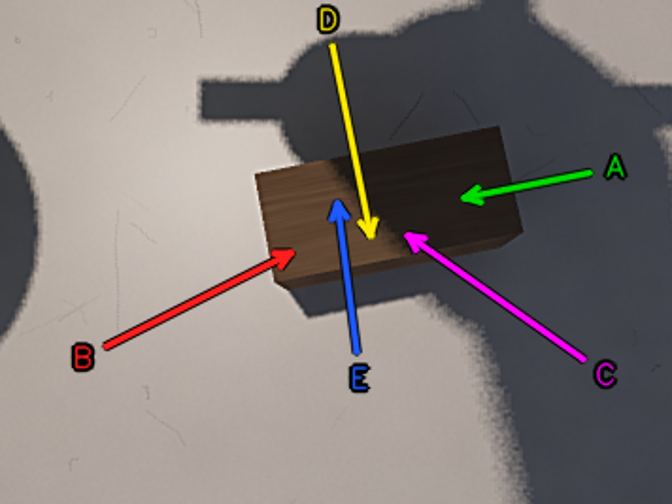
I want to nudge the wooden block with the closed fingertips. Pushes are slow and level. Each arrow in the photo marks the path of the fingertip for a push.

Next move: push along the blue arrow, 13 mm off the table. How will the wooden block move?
It slides, and turns clockwise by about 25° (seen from above).
